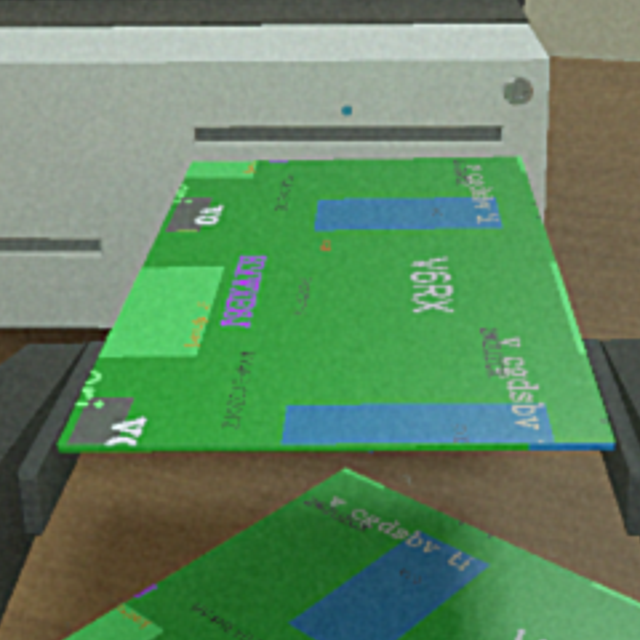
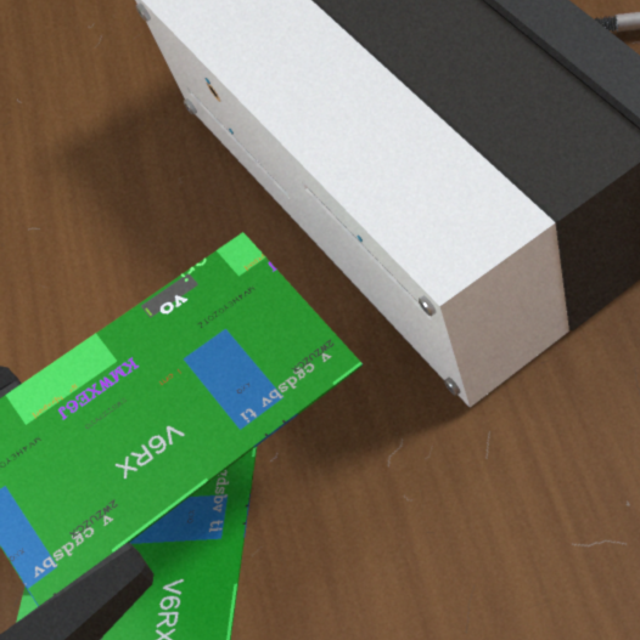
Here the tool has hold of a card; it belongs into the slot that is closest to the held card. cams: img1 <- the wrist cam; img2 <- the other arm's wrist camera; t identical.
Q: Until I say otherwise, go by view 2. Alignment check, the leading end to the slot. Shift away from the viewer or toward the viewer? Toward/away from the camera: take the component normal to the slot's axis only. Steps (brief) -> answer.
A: View 2: leading end at (300, 296), slot at (364, 248)
View 1: leading end at (355, 161), slot at (347, 135)
Let g be the gap along the axis, d the offset away from view 2's camera, and s the offset downward in view 2
s ≈ 0.9 mm
In view 2 it looks 19.5 mm out along the axis: 0.98 g + 0.2 d = 19.5
In view 1 it looks 4.0 mm out along the axis: 0.27 g + 0.85 d + 0.45 s = 4.0
Solving: g = 20.4 mm, d = -2.2 mm
=> away
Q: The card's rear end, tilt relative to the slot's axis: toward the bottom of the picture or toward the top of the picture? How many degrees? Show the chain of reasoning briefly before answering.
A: Leading end at (300, 296)
50 mm back along its center line: (125, 422)
If it were straight, that would be at (122, 418)
The difference has a component of 5.2 px toward the bottom of the picture
At about 4.29 px/mm, that's 5.2 / 4.29 = 1.2 mm
Its rear end leans asin(1.2 / 50) = 1° that way, so its leading end points toward the top of the picture
=> 1° down
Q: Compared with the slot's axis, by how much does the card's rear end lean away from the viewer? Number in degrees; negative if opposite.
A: 2
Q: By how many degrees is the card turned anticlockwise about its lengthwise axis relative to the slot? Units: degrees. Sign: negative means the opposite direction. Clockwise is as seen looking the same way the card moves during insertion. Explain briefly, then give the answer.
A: Across its leading end, its midline runs from (246, 236) to (359, 360)
Matched to the slot, that would run from (246, 235) to (359, 361)
So it's rolled about 1° anticlockwise
=> 1
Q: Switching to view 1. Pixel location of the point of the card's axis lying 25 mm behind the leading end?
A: (350, 217)
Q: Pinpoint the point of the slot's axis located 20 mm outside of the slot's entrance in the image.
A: (343, 167)
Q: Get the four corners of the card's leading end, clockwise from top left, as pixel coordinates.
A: (200, 161), (512, 155), (512, 161), (200, 166)
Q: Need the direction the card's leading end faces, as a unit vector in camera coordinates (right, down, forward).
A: [0.05, -0.31, 0.95]
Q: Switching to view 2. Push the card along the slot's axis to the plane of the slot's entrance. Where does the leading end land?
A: (367, 250)
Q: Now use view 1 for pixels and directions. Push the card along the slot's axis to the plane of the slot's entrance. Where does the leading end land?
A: (358, 128)
